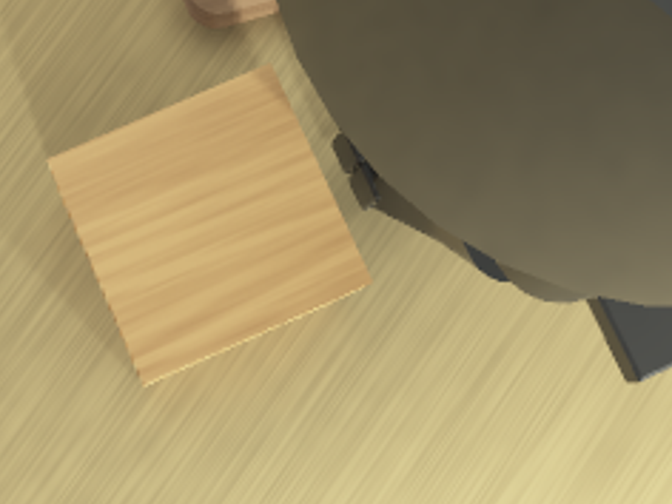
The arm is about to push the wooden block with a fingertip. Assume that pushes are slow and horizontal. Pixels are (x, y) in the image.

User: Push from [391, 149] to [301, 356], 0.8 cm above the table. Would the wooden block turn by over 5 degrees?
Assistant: Yes.
